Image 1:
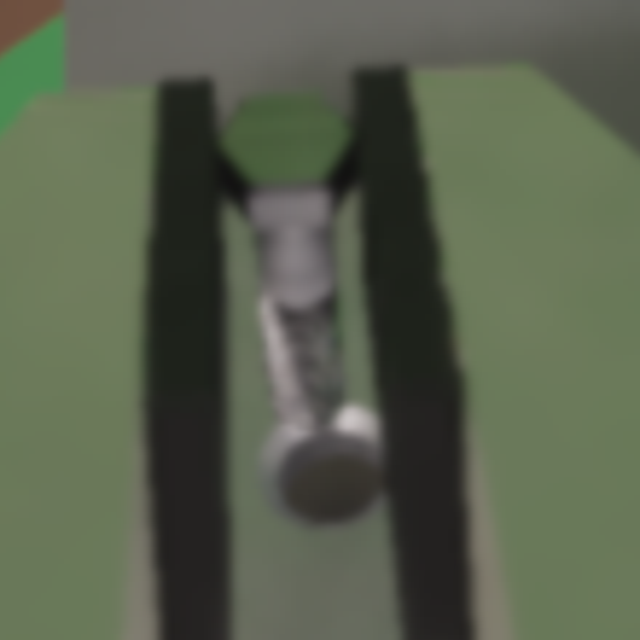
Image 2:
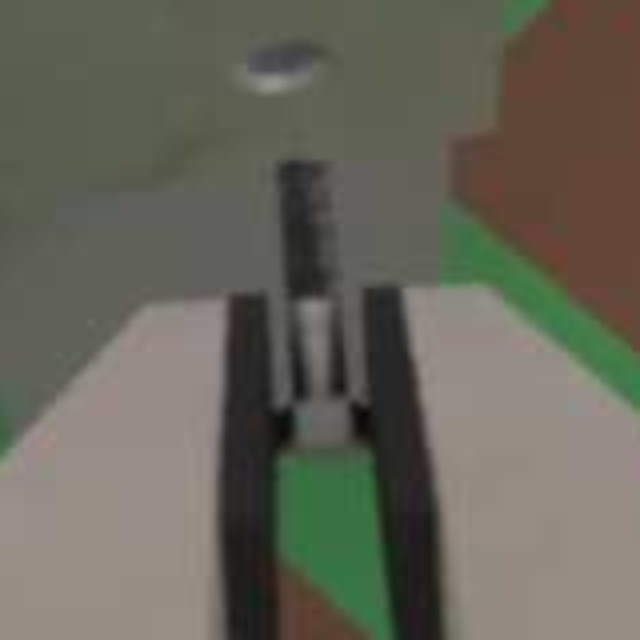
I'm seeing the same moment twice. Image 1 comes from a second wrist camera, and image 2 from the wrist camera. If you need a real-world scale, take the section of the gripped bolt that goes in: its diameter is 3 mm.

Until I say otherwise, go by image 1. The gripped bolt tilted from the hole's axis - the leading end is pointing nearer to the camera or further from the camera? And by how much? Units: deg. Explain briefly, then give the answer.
Leading end at (308, 405)
10 mm back along its center line: (294, 242)
If it were straight, that would be at (268, 259)
The difference has a component of 10.9 px further from the camera
At about 22.7 px/mm, that's 10.9 / 22.7 = 0.5 mm
Its tail end leans asin(0.5 / 10) = 3° that way, so its leading end points nearer to the camera
Answer: Nearer, 3°
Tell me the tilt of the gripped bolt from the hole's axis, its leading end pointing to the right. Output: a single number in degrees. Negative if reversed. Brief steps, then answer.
Leading end at (308, 405)
10 mm back along its center line: (294, 242)
If it were straight, that would be at (268, 259)
The difference has a component of 29.9 px to the right
At about 27.72 px/mm, that's 29.9 / 27.72 = 1.1 mm
Its tail end leans asin(1.1 / 10) = 6° that way, so its leading end points to the left
Answer: -6
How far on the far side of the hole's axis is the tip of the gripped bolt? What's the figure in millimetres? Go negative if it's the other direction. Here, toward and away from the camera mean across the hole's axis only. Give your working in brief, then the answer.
Image 1: leading end at (308, 405), hole at (329, 467)
Image 2: leading end at (302, 163), hole at (284, 67)
Let g be the gap along the axis, d the offset away from image 1's camera, and s the offset to the right in image 1
s ≈ -0.2 mm
In image 1 it looks 2.5 mm out along the axis: 0.53 g + 0.85 d = 2.5
In image 2 it looks 5.2 mm out along the axis: 0.9 g + 0.44 d + 0.05 s = 5.2
Solving: g = 6.3 mm, d = -1.0 mm
Answer: -1.0
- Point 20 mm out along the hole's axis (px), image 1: (250, 177)
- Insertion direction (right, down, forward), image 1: [0.20, 0.59, 0.78]
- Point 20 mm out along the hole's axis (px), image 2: (347, 408)
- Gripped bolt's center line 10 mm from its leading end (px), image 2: (316, 342)
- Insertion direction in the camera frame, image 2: [-0.14, -0.91, 0.38]
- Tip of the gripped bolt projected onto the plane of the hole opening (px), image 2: (283, 59)
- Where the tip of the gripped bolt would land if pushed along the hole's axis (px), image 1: (331, 489)
